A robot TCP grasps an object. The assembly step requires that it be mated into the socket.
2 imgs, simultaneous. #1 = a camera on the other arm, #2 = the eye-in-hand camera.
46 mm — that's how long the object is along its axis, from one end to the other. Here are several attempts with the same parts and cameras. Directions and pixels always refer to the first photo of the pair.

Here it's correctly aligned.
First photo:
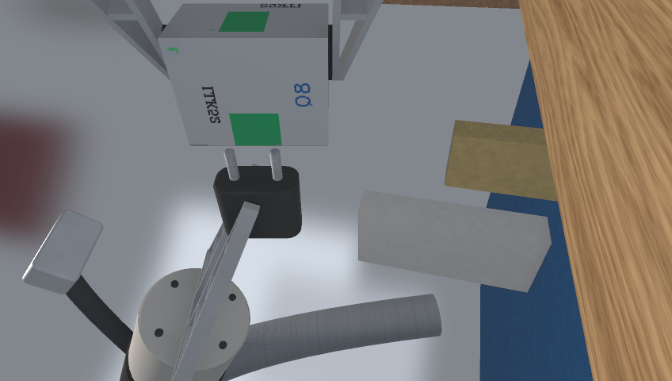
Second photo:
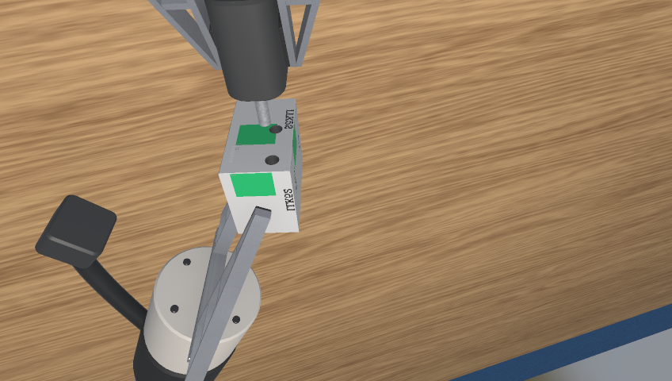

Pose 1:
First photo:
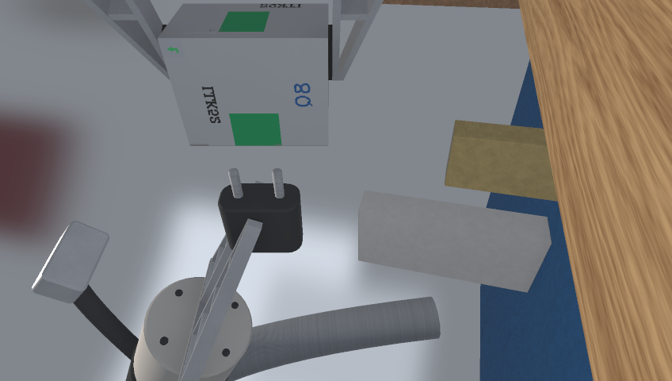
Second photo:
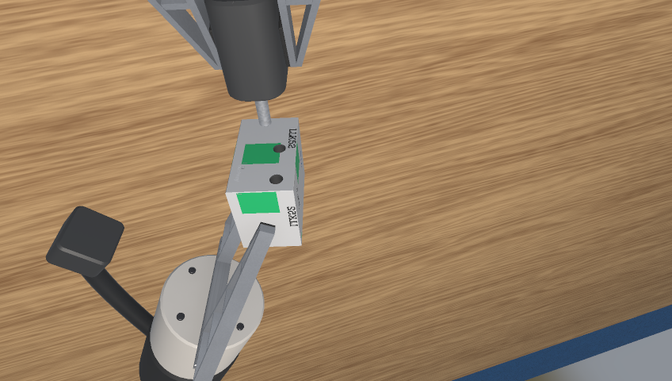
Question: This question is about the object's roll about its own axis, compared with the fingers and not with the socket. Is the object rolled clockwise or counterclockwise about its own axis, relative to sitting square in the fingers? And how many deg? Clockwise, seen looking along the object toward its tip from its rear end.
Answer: 0°
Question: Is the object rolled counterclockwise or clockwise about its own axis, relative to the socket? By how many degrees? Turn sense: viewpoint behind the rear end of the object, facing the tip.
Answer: 0°
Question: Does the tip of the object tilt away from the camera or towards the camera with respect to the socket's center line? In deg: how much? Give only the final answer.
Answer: 0°
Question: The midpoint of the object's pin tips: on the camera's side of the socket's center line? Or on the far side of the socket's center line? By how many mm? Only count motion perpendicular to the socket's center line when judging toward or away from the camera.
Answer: 0.0 mm

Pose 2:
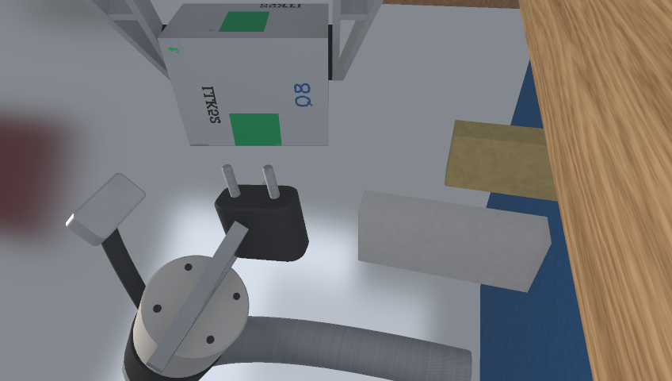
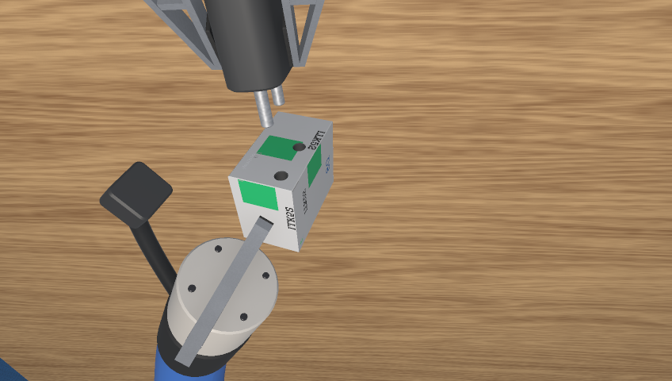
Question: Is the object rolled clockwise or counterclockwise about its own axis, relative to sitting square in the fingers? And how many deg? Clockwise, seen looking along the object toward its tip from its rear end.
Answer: 7° clockwise
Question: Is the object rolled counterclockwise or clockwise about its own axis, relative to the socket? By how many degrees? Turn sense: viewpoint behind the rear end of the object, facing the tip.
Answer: 13° counterclockwise
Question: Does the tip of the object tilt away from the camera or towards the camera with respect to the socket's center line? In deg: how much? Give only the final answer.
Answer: 10° away
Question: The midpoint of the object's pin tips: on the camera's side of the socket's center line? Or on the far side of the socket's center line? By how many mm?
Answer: 2.5 mm to the camera's side
